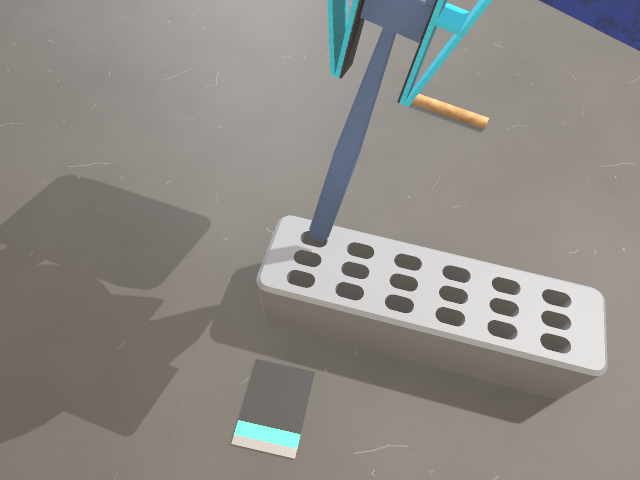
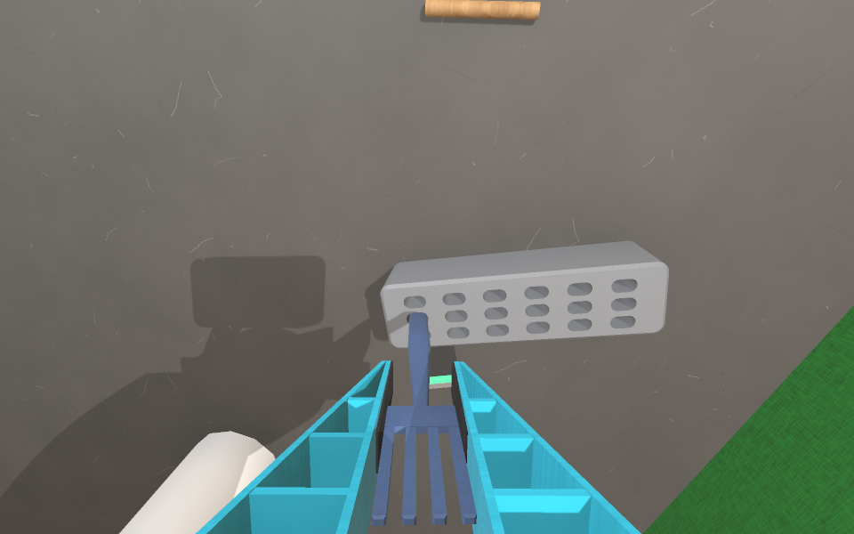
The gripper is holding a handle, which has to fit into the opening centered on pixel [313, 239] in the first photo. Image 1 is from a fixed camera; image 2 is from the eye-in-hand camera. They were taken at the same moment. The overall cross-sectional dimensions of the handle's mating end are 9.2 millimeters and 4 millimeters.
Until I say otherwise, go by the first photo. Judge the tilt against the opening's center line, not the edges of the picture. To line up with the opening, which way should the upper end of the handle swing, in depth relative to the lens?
Toward the lens

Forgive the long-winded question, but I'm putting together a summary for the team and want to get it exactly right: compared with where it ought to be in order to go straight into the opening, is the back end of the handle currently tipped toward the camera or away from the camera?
Away

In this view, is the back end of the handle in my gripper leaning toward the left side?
No

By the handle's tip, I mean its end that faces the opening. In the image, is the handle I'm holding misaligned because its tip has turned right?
No

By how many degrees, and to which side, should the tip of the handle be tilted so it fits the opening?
12° to the right

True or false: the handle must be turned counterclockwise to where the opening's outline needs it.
True

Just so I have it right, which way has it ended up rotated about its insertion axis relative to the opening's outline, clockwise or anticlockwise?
Clockwise

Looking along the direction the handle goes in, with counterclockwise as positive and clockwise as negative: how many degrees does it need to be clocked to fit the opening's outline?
8°

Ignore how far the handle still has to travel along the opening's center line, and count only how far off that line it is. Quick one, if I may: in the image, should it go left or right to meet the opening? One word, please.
left

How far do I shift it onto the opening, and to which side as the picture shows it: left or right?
1 mm to the left

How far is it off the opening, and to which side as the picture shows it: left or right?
1 mm to the right

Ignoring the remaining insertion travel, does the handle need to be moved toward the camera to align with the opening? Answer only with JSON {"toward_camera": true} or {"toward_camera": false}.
{"toward_camera": false}

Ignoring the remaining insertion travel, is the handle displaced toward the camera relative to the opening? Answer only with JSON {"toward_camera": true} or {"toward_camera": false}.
{"toward_camera": true}
